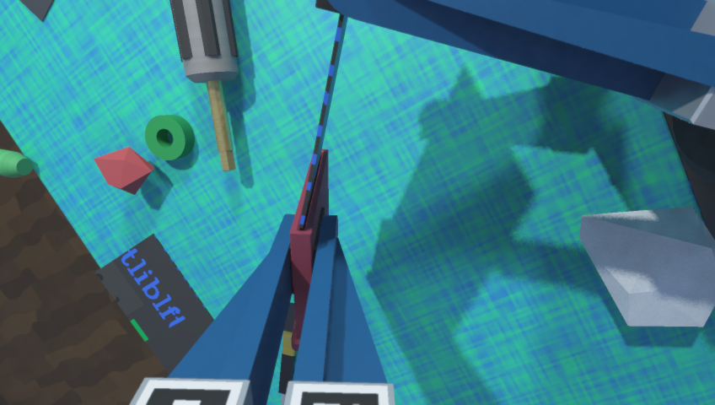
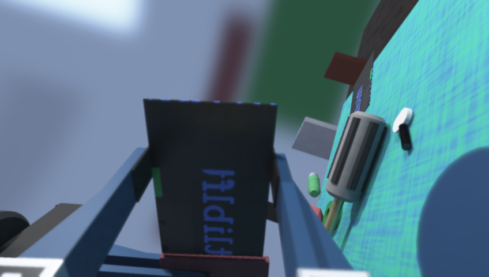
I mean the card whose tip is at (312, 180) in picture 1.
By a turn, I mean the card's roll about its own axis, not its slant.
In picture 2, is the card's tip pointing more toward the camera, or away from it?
away
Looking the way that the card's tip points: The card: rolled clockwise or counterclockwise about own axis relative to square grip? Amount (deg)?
0.0°
